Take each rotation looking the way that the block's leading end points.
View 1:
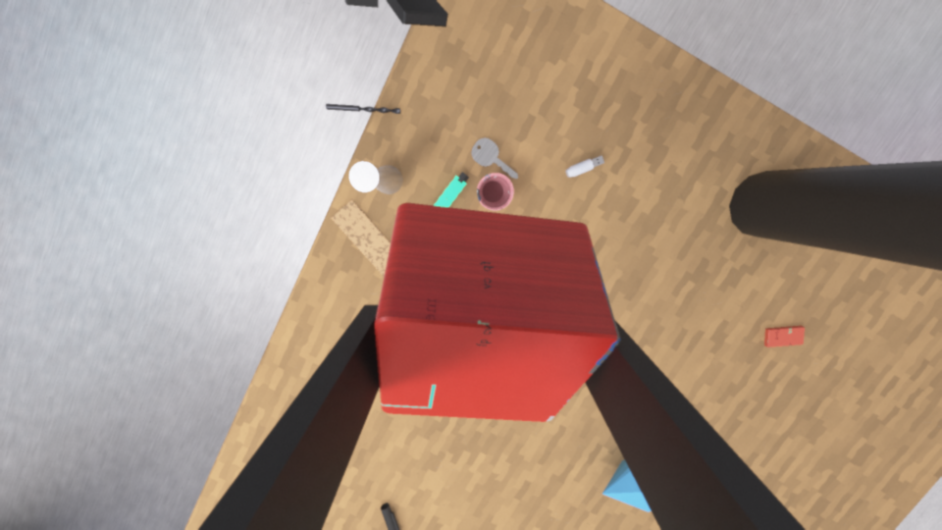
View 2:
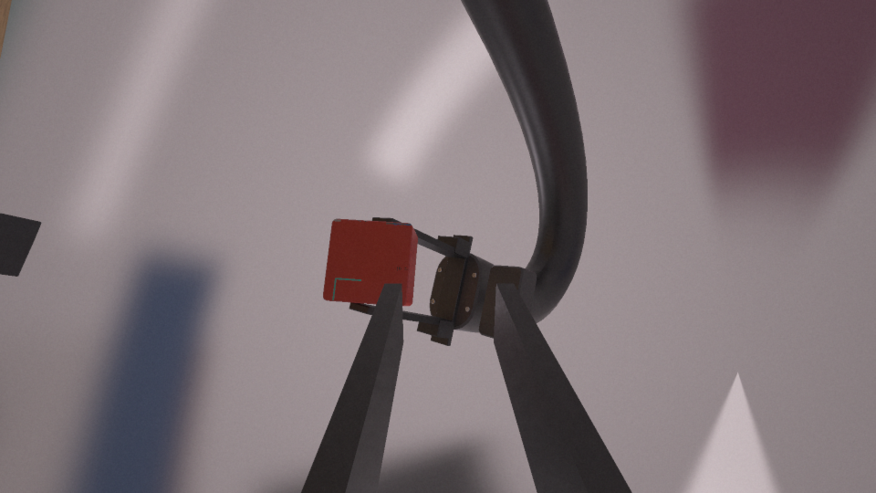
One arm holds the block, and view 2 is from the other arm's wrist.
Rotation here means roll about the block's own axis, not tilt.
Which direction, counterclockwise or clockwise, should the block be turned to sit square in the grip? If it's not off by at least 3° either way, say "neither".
Counterclockwise
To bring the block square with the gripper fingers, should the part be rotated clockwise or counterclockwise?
Counterclockwise
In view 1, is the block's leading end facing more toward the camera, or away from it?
Away
